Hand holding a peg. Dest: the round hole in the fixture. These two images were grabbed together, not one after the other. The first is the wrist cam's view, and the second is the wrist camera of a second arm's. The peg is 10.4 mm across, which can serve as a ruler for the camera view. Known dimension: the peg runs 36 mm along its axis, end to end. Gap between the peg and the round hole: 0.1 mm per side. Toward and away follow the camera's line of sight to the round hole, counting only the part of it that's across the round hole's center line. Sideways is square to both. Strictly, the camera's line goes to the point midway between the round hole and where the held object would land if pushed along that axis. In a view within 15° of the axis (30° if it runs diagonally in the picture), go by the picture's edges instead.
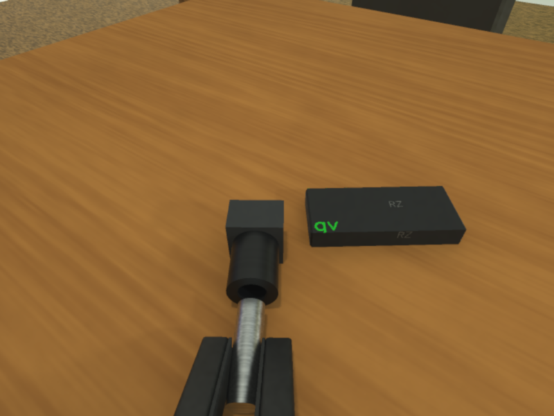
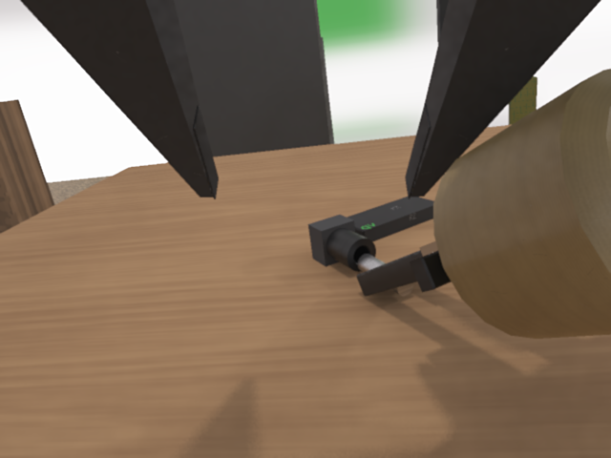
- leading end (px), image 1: (251,305)
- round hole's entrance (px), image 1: (252,293)
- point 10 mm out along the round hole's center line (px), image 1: (250,317)
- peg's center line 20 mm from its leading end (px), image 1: (246,357)
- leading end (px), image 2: (365,262)
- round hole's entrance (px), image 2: (361,255)
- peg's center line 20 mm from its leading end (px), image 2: (386,275)
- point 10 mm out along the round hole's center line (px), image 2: (372,260)
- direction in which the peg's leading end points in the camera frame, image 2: [-0.46, -0.27, 0.85]
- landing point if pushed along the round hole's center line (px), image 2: (362,260)
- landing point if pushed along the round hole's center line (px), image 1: (252,298)
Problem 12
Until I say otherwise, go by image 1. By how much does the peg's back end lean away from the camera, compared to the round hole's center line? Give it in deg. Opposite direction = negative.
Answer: +1
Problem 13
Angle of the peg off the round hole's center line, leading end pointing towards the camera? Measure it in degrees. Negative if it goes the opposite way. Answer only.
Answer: +1
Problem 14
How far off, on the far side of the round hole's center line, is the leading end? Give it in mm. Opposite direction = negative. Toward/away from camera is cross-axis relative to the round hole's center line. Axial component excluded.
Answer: +3.5
